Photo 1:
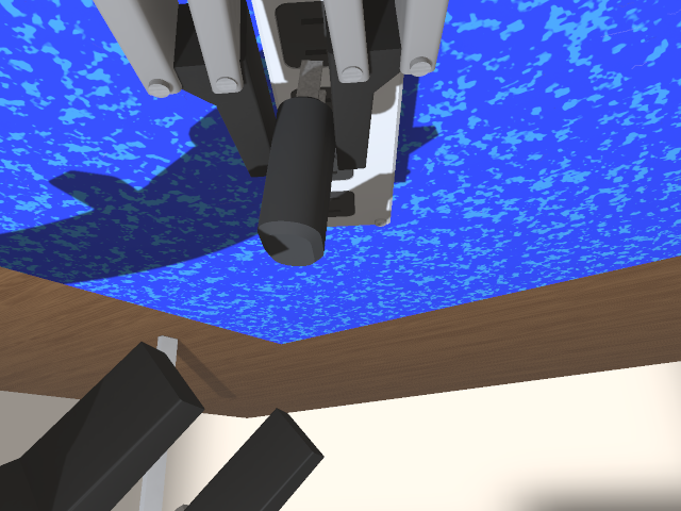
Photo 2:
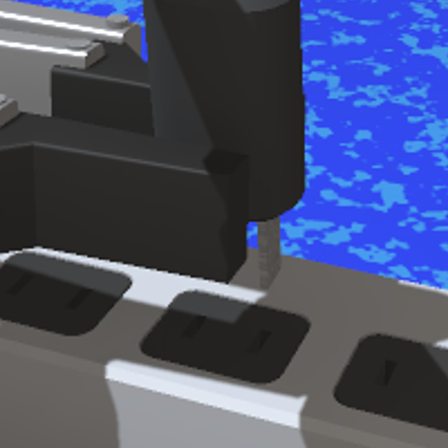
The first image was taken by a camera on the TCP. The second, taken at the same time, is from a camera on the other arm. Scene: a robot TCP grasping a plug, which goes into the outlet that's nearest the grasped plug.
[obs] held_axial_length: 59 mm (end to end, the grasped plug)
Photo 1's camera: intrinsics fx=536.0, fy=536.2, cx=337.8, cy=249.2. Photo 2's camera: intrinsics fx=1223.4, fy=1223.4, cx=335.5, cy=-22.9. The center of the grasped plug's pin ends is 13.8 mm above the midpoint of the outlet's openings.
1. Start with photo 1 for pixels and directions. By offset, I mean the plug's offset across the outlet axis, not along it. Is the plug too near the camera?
No
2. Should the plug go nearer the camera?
Yes
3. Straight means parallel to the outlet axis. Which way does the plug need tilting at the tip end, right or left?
Left
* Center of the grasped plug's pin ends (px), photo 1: (314, 76)
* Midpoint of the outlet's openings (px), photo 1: (313, 37)
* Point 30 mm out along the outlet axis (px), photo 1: (314, 114)
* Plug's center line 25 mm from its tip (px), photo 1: (305, 143)
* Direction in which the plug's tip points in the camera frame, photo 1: [0.09, -0.91, 0.41]
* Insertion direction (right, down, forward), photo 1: [-0.03, -0.91, 0.41]
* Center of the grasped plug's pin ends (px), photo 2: (237, 271)
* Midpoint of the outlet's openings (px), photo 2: (226, 334)
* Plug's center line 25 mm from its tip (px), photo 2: (230, 153)
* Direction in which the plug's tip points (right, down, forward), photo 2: [0.01, 0.90, 0.44]
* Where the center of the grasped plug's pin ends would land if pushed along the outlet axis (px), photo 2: (237, 337)
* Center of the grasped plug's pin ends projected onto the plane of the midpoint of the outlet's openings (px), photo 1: (313, 42)
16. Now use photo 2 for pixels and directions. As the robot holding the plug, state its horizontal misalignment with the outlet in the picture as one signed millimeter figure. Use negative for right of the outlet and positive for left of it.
-2.0 mm
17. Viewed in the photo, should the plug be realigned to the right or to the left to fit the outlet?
Left
